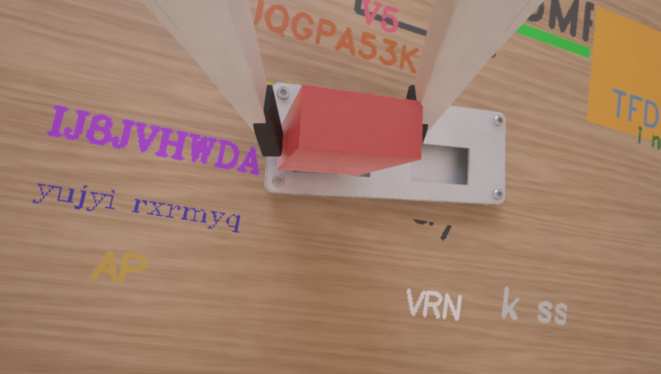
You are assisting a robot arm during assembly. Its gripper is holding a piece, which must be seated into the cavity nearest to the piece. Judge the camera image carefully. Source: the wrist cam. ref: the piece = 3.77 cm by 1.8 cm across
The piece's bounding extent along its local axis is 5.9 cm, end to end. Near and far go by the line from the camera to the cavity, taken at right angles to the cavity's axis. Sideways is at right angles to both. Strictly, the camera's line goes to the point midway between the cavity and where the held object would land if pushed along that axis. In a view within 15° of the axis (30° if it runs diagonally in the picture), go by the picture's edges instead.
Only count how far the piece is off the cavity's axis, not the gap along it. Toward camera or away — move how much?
7.8 mm away from the camera.

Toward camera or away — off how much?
7.8 mm toward the camera.

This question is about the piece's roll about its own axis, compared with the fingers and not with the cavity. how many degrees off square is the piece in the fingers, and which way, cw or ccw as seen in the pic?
3° cw

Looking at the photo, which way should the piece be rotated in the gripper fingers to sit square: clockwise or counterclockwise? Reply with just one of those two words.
counterclockwise
